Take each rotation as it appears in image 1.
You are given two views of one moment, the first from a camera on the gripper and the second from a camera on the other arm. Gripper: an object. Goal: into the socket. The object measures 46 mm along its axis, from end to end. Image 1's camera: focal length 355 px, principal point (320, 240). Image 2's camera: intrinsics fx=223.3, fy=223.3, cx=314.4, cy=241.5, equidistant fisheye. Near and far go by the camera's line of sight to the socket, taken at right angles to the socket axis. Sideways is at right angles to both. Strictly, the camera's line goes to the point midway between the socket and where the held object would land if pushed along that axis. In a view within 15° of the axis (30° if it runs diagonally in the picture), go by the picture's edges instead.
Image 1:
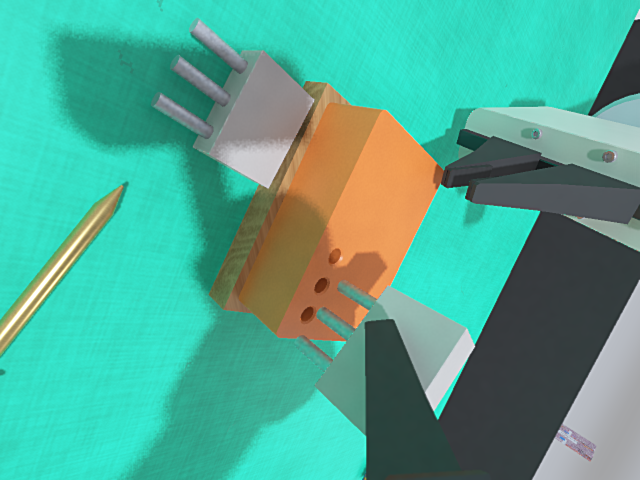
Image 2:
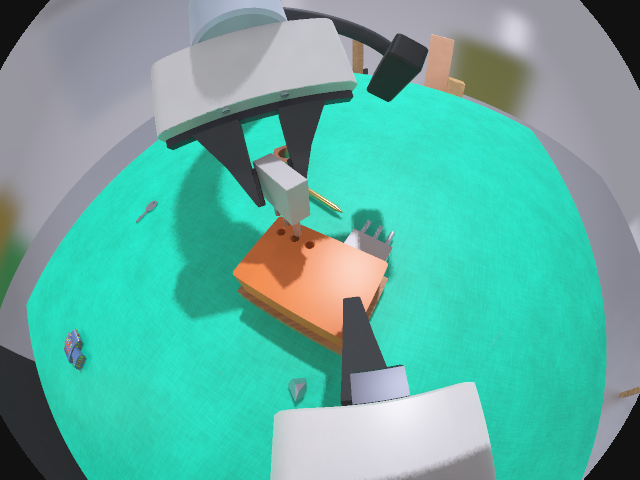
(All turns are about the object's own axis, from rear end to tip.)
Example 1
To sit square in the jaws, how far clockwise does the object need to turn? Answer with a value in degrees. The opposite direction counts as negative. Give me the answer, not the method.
22
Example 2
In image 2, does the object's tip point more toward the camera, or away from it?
away
